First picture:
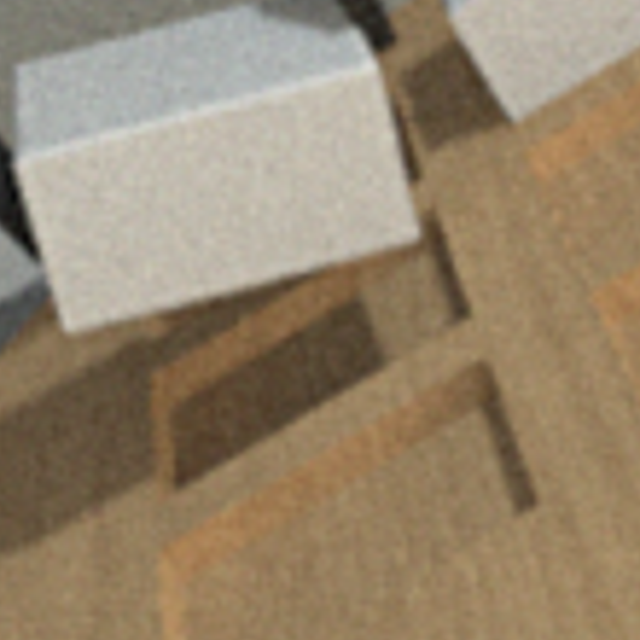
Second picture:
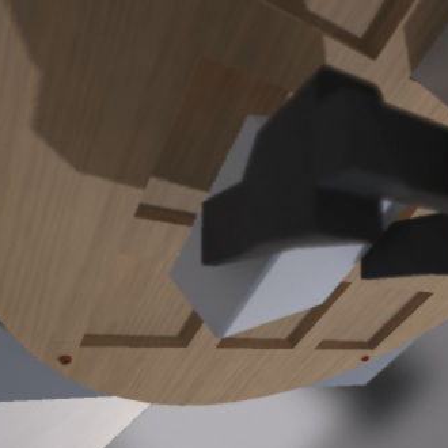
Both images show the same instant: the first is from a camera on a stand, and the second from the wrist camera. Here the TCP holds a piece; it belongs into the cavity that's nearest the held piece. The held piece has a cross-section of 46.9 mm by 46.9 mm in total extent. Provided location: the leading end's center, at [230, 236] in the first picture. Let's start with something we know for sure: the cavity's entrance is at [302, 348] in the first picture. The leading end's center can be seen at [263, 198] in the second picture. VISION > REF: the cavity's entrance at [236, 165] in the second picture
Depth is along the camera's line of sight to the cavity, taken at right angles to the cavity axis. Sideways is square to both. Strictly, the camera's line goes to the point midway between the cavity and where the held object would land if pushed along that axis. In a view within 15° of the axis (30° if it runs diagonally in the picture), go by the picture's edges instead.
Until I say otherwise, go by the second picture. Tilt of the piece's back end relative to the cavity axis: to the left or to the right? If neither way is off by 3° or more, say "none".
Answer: Right

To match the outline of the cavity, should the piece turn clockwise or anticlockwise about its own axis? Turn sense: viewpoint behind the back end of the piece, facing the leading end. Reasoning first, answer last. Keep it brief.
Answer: Across its leading end, its midline runs from [227, 259] to [309, 123]
Matched to the cavity, that would run from [225, 259] to [311, 123]
So it's rolled about 2° anticlockwise
Answer: Clockwise

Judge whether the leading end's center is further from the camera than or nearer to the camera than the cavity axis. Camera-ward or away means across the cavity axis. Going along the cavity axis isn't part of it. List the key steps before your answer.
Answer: The second picture: leading end at [263, 198], cavity at [236, 165]
The first picture: leading end at [230, 236], cavity at [302, 348]
Let g be the gap along the axis, d the offset away from the second picture's camera, and s the offset to the right in the second picture
s ≈ 1.4 mm
In the second picture it looks 11.4 mm out along the axis: 0.66 g + 0.75 d - 0.01 s = 11.4
In the first picture it looks 18.0 mm out along the axis: 0.95 g - 0.21 d + 0.24 s = 18.0
Solving: g = 18.4 mm, d = -1.0 mm
Answer: Nearer

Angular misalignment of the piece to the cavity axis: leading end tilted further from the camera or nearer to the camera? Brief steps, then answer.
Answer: Leading end at [263, 198]
20 mm back along its center line: [311, 249]
If it were straight, that would be at [295, 248]
The difference has a component of 12.2 px further from the camera
At about 2.36 px/mm, that's 12.2 / 2.36 = 5.2 mm
Its back end leans asin(5.2 / 20) = 15° that way, so its leading end points nearer to the camera
Answer: Nearer

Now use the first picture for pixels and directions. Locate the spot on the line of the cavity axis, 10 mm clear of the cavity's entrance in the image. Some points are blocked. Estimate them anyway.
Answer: [263, 289]

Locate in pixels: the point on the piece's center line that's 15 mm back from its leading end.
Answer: [202, 132]

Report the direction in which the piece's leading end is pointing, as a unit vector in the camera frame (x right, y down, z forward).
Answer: [0.23, 0.90, 0.38]

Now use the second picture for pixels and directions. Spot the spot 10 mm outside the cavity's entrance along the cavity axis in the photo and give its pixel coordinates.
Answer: [248, 185]

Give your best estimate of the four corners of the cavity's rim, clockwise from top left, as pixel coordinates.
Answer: [201, 55], [341, 112], [258, 238], [133, 217]

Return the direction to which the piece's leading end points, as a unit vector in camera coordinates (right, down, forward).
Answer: [-0.56, -0.74, 0.37]

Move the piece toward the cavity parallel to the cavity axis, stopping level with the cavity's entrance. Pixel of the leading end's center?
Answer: [238, 160]

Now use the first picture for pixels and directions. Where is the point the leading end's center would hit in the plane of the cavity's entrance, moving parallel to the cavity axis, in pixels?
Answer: [301, 343]

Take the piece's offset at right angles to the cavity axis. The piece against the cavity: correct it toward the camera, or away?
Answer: toward the camera
